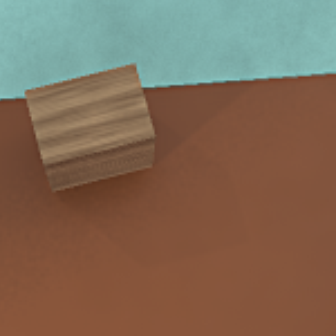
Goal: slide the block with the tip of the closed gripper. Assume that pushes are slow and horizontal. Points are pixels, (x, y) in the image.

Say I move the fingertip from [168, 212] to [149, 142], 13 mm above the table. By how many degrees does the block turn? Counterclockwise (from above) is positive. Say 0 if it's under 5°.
22
